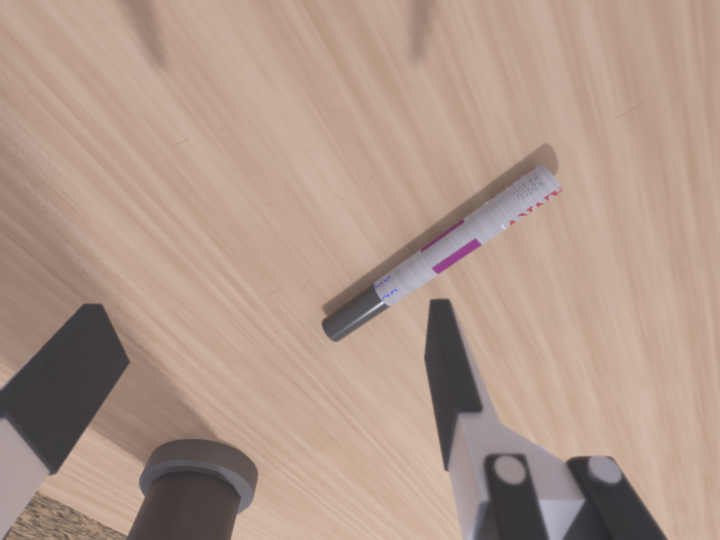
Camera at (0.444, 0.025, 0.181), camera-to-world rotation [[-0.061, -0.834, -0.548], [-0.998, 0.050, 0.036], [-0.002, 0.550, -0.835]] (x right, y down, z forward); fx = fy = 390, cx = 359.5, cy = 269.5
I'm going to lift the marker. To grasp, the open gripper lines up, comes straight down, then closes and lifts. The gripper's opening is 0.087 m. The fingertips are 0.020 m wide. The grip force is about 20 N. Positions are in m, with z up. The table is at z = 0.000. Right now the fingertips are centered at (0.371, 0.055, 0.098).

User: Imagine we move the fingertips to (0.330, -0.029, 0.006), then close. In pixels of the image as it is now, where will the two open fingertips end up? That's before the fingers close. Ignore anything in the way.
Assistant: (394, 265) and (559, 262)

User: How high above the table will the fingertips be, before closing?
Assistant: 0.006 m

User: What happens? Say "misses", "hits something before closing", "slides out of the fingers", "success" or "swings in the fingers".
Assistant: hits something before closing

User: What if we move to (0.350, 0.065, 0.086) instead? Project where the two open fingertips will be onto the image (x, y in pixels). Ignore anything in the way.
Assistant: (131, 353) and (387, 350)

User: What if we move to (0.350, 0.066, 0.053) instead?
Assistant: (170, 296) and (382, 293)
